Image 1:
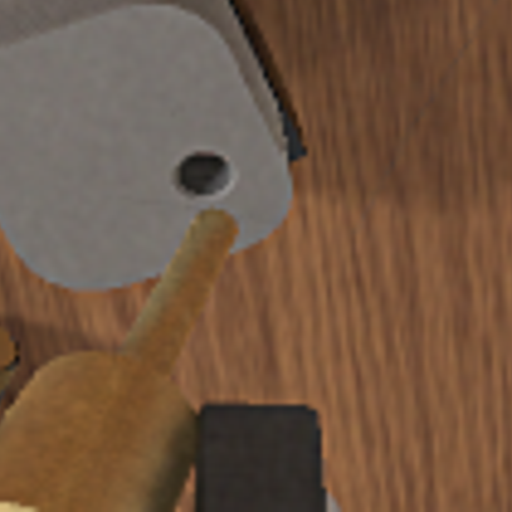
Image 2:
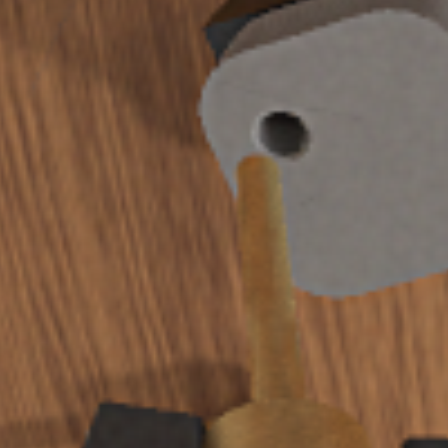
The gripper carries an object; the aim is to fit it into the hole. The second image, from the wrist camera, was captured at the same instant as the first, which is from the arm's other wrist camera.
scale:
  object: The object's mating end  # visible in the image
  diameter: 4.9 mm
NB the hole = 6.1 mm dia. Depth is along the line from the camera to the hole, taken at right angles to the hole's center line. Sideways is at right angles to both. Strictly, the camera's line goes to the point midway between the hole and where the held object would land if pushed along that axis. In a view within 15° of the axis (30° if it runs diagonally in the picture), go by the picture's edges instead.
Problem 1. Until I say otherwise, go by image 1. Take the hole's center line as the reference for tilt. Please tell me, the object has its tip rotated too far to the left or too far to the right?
Too far to the right.

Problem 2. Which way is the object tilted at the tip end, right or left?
Right

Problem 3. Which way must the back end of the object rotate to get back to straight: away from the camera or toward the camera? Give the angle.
Away from the camera, 13°
